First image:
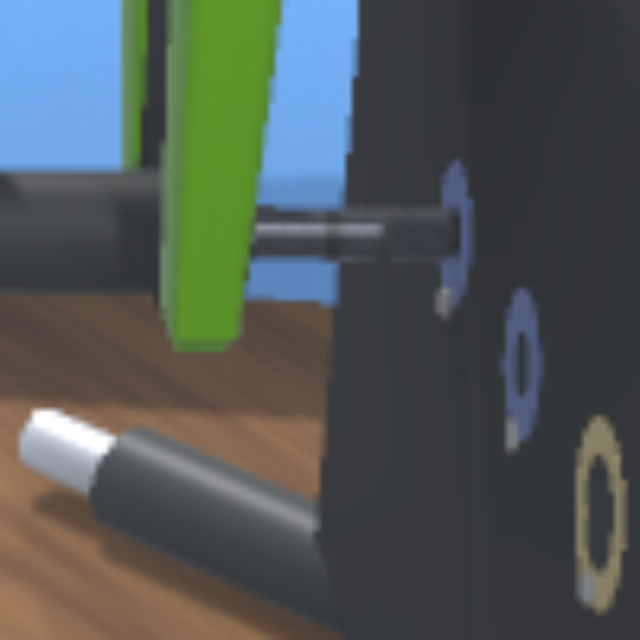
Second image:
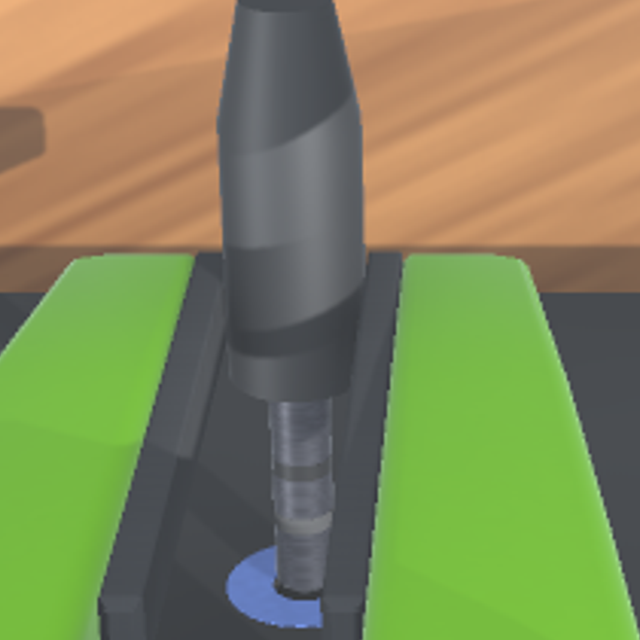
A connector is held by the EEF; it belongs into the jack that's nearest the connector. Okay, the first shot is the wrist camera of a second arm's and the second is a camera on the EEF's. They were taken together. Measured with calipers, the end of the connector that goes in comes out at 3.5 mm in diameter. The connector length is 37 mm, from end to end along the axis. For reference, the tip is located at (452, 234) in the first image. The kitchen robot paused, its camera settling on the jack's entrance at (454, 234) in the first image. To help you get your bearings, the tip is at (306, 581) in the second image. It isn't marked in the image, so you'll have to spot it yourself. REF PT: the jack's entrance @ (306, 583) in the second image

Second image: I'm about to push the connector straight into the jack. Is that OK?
Yes. It's lined up and straight, so guide it straight in.
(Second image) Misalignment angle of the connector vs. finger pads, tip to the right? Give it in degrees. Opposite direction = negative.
0
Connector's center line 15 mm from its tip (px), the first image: (226, 232)
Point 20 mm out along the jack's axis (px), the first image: (152, 232)
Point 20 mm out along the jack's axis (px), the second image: (295, 277)
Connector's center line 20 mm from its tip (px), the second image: (295, 275)
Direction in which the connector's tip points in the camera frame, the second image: [0.00, 0.92, 0.38]
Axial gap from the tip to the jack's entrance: 0.2 mm
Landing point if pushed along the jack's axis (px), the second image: (306, 583)
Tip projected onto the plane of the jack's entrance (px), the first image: (454, 234)
